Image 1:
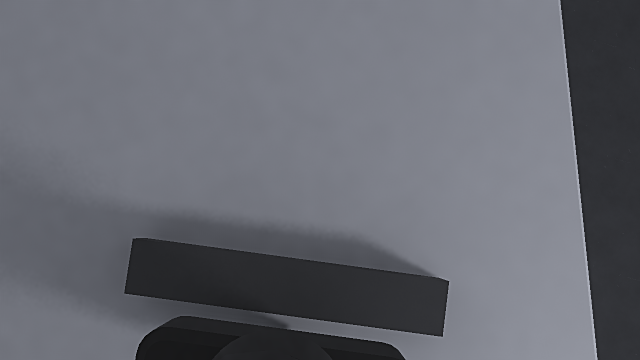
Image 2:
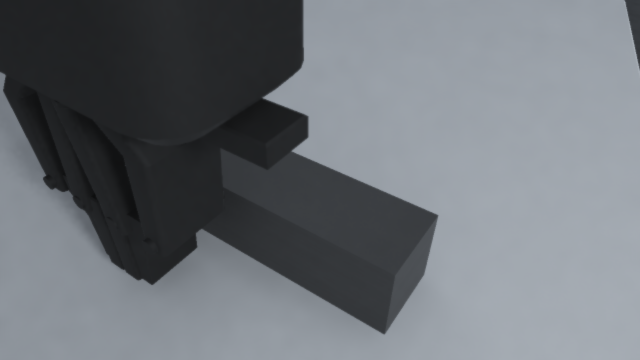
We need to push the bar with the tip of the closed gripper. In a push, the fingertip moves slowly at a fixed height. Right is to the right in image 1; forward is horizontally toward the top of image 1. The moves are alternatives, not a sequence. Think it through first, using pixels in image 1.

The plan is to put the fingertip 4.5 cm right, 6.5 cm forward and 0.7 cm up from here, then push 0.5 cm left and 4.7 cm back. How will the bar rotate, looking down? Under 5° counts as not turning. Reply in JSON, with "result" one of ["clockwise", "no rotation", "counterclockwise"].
Center of mass: (288, 285)
Path: (370, 230) to (362, 318)
Looking along the push, its line passes 4.1 cm left of the center of mass.
Pushing on the left turns it clockwise.
Answer: {"result": "clockwise"}

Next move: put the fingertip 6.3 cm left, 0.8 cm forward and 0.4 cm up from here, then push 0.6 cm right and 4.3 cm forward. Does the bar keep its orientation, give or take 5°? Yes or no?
Center of mass: (288, 285)
Path: (168, 336) to (180, 254)
Looking along the push, its line passes 6.0 cm left of the center of mass.
Pushing on the left turns it clockwise.
Answer: No

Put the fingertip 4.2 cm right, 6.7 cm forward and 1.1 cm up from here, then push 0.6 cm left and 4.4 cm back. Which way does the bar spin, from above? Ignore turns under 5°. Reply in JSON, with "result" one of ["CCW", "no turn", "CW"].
Center of mass: (288, 285)
Path: (366, 225) to (355, 308)
Looking along the push, its line passes 3.7 cm left of the center of mass.
Pushing on the left turns it clockwise.
Answer: {"result": "CW"}

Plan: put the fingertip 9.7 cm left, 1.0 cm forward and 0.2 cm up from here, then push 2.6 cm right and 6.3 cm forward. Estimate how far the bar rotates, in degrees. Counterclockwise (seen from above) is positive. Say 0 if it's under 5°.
Center of mass: (288, 285)
Path: (106, 332) to (157, 215)
Looking along the push, its line passes 8.0 cm left of the center of mass.
Pushing on the left turns it clockwise.
Answer: -29
